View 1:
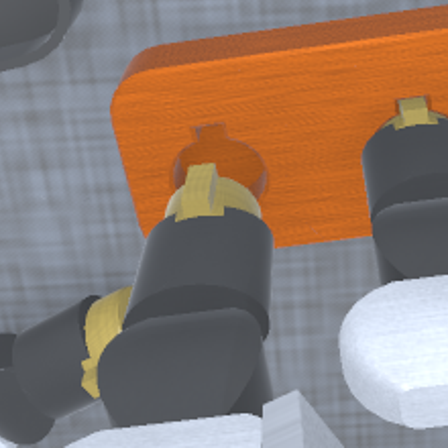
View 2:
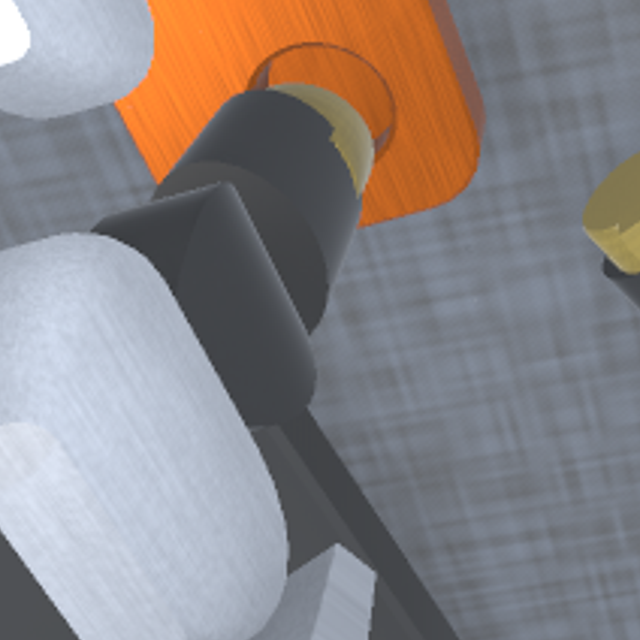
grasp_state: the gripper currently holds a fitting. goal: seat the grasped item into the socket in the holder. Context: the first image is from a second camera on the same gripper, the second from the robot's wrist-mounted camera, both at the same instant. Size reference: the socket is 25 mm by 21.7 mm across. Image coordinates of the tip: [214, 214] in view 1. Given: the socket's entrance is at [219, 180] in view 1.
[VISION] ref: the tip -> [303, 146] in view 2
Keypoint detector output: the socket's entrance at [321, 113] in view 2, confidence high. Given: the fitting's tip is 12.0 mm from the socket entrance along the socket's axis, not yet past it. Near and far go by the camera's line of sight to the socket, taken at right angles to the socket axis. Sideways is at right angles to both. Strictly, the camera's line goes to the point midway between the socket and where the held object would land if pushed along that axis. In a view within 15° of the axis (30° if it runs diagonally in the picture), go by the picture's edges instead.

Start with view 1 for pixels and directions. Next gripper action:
It's lined up and straight, so push it straight in.
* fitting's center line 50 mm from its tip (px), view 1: [179, 429]
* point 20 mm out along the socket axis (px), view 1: [209, 239]
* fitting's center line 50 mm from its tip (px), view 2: [181, 364]
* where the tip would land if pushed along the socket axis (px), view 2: [321, 112]
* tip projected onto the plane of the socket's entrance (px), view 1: [219, 180]
